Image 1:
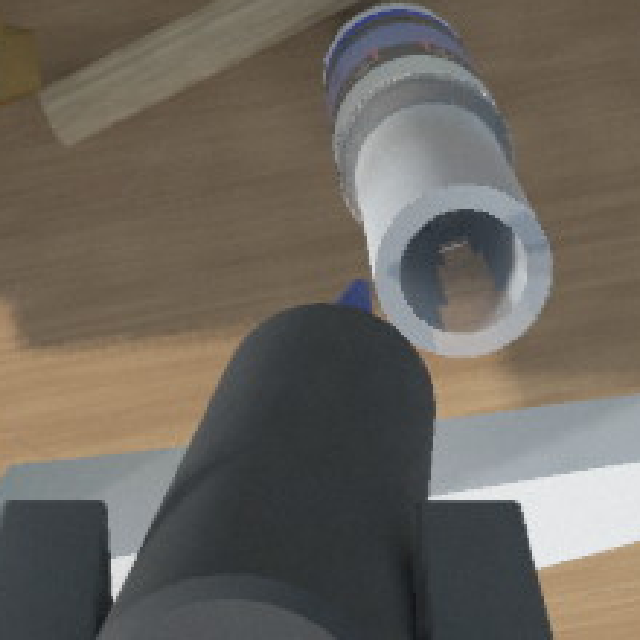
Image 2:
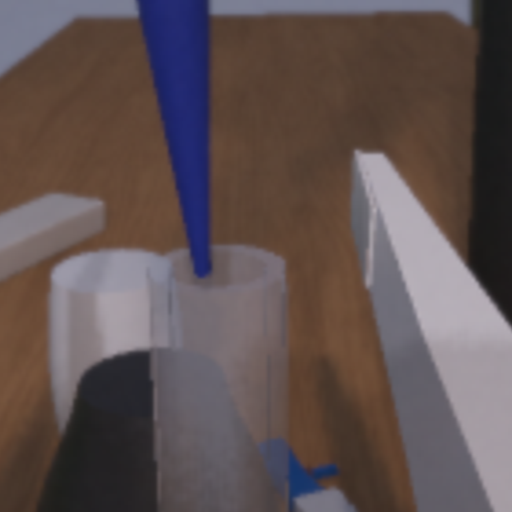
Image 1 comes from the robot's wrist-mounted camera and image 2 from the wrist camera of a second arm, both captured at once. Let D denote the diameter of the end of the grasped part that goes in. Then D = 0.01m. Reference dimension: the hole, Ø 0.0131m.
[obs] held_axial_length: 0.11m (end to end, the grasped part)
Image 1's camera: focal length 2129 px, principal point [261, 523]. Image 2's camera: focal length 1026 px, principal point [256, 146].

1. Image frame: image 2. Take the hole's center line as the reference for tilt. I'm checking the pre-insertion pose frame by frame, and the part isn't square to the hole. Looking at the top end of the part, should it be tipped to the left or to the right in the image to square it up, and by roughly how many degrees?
To the right, about 4°
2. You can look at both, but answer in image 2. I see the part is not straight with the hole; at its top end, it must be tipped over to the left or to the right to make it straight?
It must be tipped to the right.
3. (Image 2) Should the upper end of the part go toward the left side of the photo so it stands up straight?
No
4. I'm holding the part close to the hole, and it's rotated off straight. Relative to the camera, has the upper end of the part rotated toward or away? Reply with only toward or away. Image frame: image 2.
toward
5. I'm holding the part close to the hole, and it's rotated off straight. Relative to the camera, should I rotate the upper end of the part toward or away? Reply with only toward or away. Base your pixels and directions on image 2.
away
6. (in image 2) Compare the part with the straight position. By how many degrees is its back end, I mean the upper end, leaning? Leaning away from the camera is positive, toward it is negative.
-5°
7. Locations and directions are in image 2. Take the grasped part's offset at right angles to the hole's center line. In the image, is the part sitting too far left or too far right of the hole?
Left
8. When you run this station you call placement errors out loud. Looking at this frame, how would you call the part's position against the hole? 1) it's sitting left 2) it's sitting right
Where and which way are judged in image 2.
1
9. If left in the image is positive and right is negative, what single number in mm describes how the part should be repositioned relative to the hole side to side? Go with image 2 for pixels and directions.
-1.8 mm
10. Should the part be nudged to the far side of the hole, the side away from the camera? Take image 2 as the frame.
Yes
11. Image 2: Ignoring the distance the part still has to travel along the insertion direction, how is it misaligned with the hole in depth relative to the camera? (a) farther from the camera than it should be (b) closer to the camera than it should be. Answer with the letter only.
b
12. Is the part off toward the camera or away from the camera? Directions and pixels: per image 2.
toward the camera
